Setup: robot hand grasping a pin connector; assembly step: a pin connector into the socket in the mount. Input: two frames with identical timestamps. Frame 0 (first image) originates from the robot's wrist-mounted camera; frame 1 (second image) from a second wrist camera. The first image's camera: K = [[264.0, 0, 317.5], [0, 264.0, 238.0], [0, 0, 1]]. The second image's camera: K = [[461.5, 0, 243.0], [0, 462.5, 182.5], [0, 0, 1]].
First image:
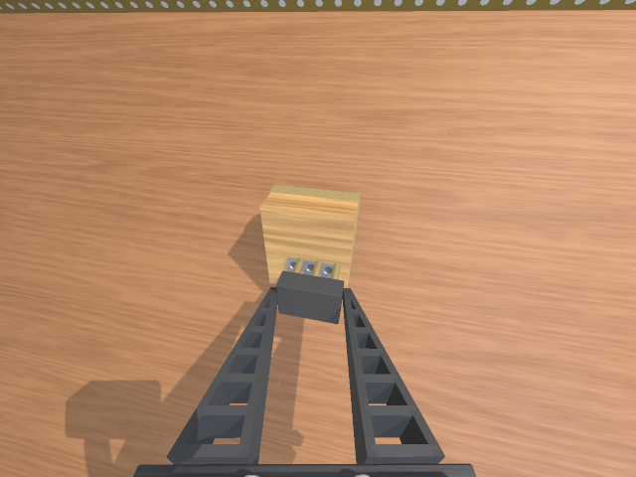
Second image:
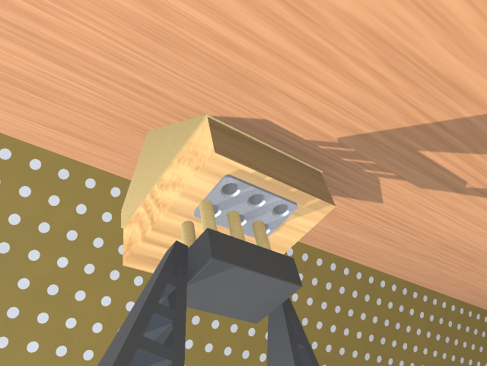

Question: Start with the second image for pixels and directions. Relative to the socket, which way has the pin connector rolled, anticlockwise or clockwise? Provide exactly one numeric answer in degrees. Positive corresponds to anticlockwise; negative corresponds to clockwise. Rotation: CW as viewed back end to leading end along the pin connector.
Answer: -1
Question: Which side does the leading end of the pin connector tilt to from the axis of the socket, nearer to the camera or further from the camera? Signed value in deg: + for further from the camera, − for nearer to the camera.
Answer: 0
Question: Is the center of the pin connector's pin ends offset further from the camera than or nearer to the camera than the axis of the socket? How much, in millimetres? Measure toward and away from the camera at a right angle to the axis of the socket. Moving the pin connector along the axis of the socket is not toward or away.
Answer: 1.7 mm further
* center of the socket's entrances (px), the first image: [310, 274]
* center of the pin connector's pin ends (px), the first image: [318, 269]
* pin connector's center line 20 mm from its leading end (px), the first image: [312, 292]
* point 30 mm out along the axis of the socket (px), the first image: [300, 308]
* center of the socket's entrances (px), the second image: [247, 211]
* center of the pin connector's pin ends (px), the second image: [223, 224]
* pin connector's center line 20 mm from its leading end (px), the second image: [231, 268]
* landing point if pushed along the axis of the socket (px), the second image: [222, 219]
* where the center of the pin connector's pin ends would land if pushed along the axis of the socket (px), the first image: [319, 267]
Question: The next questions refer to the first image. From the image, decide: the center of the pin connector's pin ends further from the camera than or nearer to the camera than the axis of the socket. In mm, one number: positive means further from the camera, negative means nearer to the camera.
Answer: -9.0
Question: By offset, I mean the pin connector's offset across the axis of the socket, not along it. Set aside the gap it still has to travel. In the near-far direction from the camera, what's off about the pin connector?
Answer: It's too near the camera.
